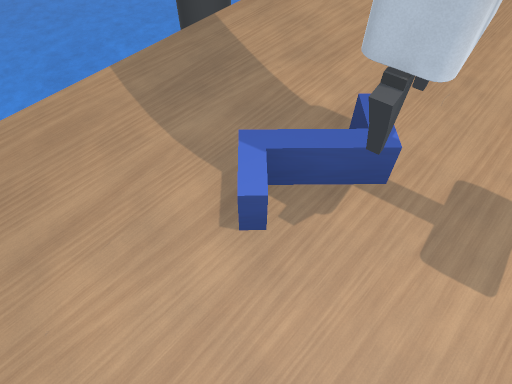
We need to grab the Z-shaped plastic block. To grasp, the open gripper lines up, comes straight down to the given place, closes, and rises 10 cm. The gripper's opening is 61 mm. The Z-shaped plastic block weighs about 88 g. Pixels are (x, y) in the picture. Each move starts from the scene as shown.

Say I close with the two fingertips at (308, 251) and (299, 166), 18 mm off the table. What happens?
A finger hits the Z-shaped plastic block on the way in.

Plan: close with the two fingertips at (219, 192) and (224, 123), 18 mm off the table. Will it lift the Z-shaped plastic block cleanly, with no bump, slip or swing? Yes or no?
No

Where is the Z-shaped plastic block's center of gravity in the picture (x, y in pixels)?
(315, 157)

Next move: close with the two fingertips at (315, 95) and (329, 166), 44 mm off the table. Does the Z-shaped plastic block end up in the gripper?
No

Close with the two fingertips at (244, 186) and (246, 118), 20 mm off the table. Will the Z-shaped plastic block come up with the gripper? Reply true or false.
false

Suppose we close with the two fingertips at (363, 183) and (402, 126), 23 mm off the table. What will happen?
It slips out as the fingers close.
